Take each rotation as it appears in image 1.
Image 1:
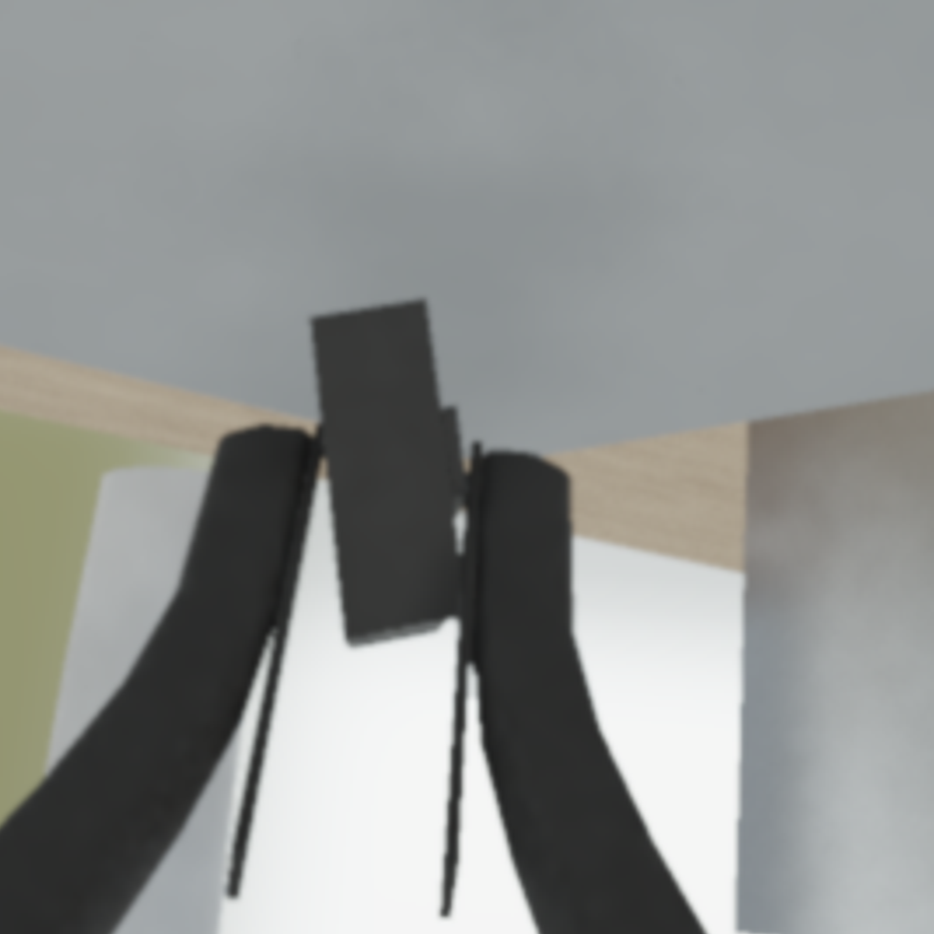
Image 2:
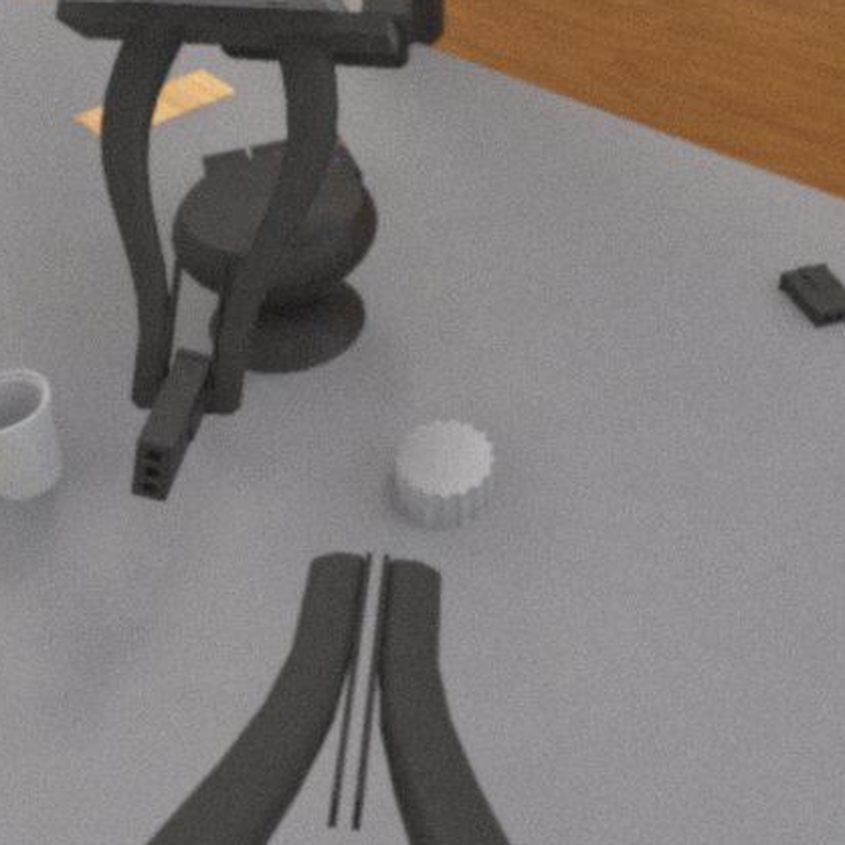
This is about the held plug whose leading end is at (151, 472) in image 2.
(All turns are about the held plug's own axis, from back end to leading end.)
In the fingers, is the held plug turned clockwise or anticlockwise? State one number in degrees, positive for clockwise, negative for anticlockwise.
-15
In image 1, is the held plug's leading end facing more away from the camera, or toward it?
away
